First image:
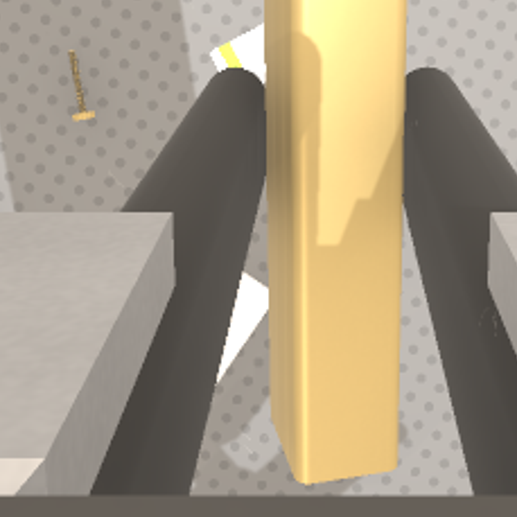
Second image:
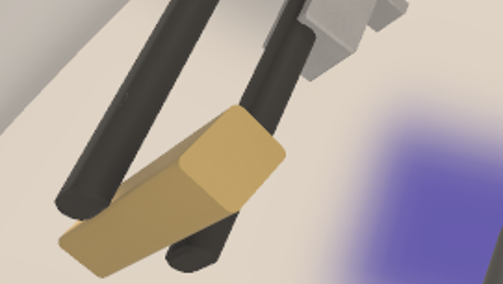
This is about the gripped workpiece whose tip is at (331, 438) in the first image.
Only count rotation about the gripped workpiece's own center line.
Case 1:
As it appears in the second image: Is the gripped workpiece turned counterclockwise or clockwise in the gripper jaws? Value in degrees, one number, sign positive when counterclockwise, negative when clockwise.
-15.0
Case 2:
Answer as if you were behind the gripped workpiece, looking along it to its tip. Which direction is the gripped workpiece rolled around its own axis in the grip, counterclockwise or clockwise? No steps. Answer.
counterclockwise
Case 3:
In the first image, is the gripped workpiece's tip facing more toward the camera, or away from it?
away
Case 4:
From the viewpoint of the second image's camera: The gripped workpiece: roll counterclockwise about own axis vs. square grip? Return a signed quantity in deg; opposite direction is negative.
-15.0
